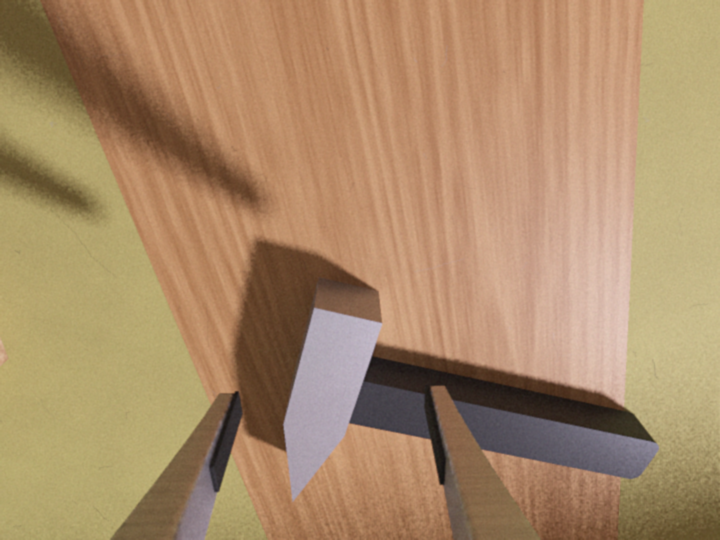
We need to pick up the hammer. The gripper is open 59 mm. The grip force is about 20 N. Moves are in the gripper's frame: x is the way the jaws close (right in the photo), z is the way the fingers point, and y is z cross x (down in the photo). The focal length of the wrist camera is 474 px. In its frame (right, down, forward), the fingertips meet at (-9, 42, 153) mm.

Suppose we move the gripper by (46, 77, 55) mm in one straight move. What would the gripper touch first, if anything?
The hammer

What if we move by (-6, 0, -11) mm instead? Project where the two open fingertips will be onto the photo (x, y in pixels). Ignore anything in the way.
(214, 426) and (410, 420)

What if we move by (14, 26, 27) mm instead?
(299, 406) and (447, 402)
